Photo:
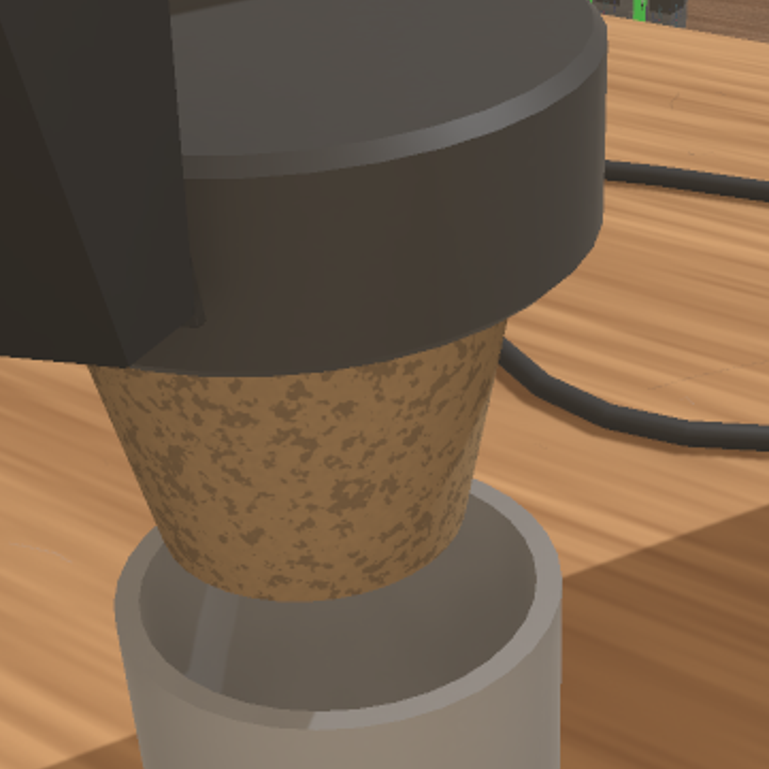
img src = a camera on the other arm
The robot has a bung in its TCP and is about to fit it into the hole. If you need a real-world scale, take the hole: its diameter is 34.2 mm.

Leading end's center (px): (313, 508)
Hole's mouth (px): (337, 578)
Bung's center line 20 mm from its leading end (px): (292, 292)
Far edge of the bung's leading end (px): (306, 429)
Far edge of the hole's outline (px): (326, 471)
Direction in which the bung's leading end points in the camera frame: [0.05, 0.81, 0.59]
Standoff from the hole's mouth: 7.5 mm
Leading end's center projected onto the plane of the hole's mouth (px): (320, 580)
